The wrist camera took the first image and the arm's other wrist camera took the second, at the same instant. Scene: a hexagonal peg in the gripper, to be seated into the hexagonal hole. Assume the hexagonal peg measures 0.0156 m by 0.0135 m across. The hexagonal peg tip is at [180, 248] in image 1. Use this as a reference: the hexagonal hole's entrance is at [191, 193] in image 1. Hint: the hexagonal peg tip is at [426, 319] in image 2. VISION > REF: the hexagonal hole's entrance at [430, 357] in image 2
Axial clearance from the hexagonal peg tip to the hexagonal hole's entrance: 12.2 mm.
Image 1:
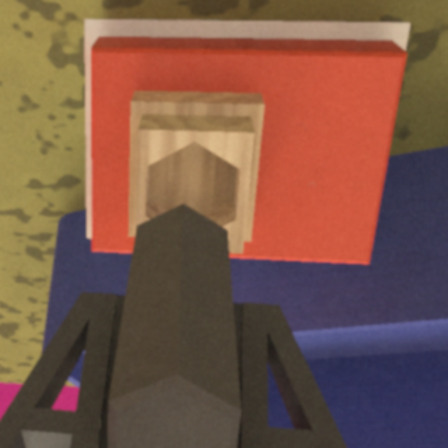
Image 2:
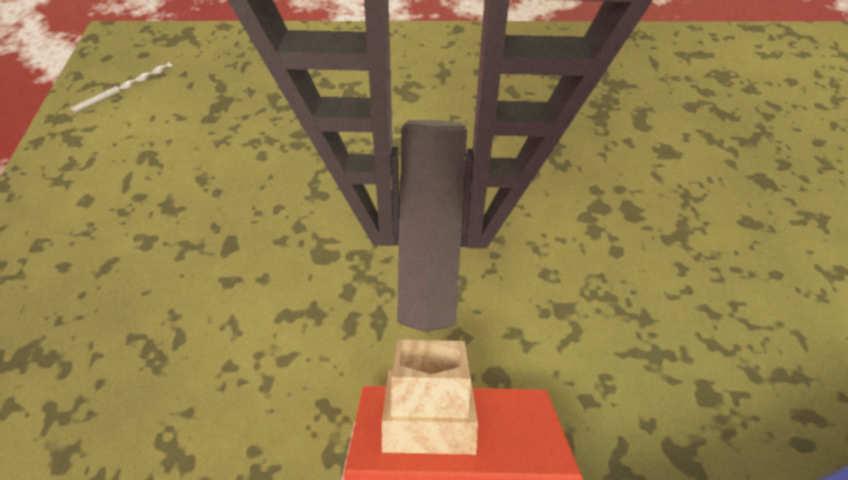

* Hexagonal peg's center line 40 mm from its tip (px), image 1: [173, 409]
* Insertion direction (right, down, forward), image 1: [0.13, -0.48, 0.87]
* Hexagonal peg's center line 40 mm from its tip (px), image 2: [433, 148]
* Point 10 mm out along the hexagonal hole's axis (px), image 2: [431, 320]
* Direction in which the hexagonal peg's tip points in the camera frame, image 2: [-0.04, 0.95, 0.29]
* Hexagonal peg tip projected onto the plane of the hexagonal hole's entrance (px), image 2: [425, 366]
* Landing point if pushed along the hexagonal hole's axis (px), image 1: [182, 219]

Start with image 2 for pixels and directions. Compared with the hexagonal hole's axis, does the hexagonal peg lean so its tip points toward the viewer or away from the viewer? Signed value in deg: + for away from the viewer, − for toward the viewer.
3

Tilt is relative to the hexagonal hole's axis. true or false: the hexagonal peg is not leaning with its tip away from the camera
false

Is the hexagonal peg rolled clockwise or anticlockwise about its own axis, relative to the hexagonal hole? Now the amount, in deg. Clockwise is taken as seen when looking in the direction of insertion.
Clockwise, 1°

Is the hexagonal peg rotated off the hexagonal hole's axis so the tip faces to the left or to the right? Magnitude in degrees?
Left, 1°

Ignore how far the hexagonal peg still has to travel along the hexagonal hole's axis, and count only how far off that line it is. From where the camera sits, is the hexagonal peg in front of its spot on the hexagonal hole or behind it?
in front

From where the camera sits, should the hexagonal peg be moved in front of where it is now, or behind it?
behind

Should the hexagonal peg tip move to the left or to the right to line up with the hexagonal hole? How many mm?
Right, 1.2 mm

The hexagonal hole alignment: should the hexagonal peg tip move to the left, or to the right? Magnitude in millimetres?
Right, 1.2 mm

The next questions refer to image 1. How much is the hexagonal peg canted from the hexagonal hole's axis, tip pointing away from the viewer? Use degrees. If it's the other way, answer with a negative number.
-3

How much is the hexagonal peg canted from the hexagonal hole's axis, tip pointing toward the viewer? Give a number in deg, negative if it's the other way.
3
